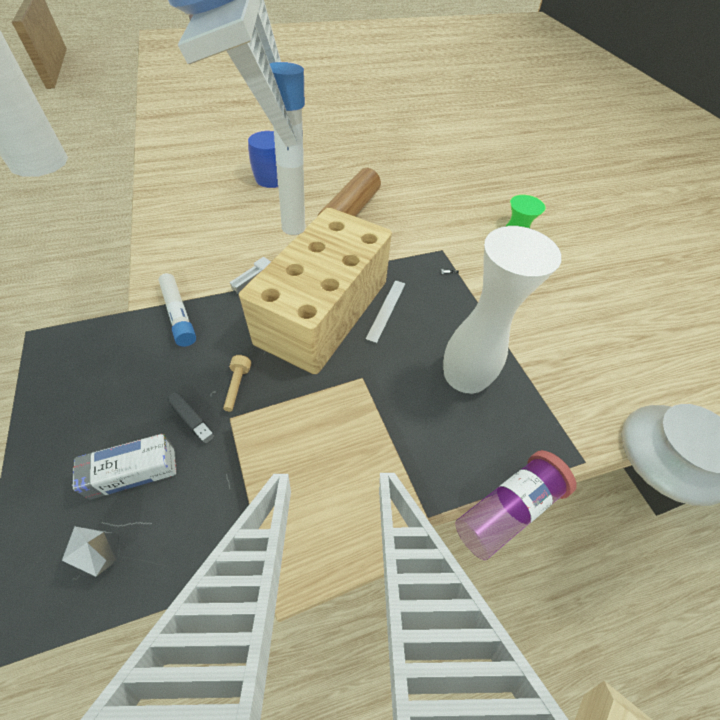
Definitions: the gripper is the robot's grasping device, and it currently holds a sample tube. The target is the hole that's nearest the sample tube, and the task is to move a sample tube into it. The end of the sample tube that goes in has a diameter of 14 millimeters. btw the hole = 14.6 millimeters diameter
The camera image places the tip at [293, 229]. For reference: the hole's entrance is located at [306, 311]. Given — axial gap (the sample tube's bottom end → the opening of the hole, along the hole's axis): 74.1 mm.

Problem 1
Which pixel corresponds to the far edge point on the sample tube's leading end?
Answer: [293, 223]

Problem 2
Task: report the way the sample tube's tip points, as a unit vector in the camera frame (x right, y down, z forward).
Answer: [-0.08, 0.63, 0.77]

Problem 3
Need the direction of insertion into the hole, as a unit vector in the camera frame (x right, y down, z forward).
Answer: [-0.04, 0.58, 0.81]

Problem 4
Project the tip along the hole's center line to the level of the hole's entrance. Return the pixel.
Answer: [302, 313]

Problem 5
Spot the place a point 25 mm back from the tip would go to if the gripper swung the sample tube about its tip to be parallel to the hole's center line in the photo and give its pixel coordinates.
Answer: [289, 190]

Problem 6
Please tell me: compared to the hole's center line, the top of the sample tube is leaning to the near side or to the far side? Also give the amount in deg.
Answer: 3° to the far side

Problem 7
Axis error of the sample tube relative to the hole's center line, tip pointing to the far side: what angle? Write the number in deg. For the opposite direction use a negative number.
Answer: -3

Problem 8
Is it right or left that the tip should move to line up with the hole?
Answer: right

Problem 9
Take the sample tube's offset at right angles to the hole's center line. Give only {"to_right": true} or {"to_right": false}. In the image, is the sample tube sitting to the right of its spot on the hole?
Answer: {"to_right": false}

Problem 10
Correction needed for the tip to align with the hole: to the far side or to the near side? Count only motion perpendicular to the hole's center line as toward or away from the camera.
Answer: far side

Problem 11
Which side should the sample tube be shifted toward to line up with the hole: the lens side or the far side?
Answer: the far side
